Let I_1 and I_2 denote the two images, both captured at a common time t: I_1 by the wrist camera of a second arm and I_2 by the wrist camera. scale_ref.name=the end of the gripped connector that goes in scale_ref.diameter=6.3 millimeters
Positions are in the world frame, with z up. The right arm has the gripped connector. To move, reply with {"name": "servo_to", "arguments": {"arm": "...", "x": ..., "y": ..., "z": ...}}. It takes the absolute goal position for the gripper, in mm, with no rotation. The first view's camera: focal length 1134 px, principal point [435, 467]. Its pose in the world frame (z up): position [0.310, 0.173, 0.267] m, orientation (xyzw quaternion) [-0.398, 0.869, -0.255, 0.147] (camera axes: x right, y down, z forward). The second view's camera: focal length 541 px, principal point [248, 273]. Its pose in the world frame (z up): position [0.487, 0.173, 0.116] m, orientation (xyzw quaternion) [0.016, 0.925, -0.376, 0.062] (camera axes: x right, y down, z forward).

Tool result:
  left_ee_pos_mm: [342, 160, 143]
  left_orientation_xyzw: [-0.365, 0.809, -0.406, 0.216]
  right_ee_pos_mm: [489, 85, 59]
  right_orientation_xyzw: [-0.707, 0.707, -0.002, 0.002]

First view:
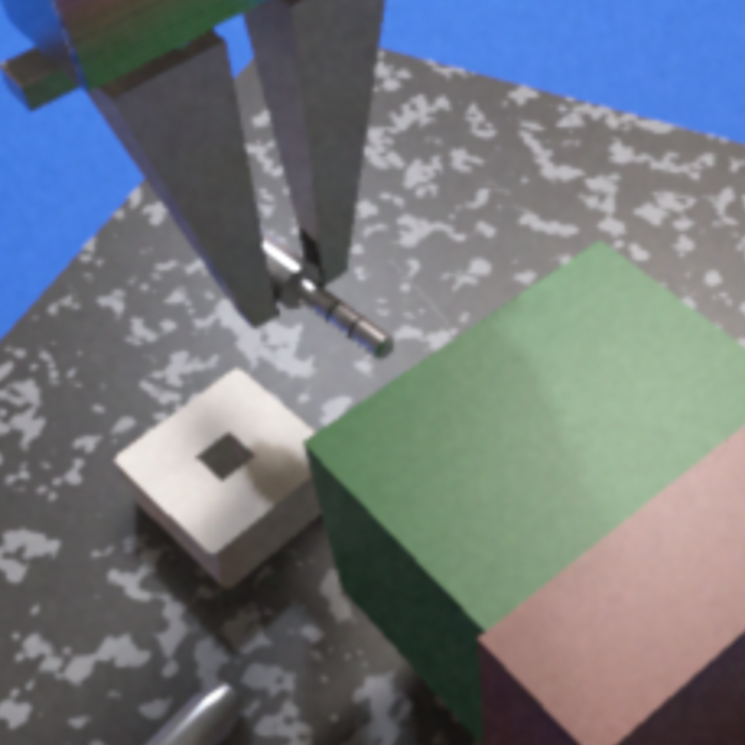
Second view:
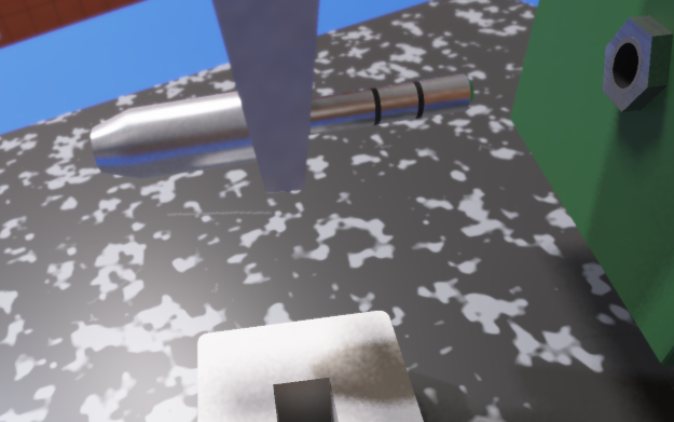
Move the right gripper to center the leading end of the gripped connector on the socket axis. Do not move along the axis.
{"name": "servo_to", "arguments": {"arm": "right", "x": 489, "y": 89, "z": 63}}
